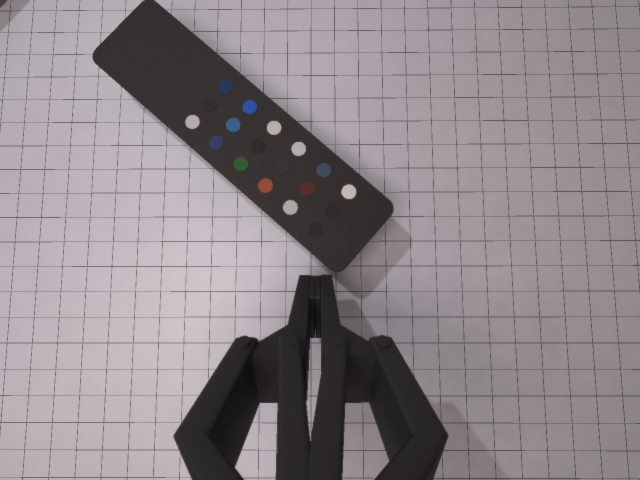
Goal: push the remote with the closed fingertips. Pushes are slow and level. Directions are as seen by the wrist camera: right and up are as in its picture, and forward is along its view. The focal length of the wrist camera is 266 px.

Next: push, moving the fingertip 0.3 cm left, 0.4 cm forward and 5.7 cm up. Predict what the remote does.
It slides, and turns counterclockwise by about 25° (seen from above).

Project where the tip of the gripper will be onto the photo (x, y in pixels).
(310, 181)

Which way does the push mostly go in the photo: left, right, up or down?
up

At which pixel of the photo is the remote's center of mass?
(244, 138)

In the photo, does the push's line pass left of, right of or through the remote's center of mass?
Right of it

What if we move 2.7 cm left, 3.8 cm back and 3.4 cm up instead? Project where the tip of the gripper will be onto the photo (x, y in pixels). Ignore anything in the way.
(237, 219)

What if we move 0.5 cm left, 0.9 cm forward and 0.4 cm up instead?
(306, 284)

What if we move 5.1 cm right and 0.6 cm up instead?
(419, 281)

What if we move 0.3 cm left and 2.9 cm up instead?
(310, 235)
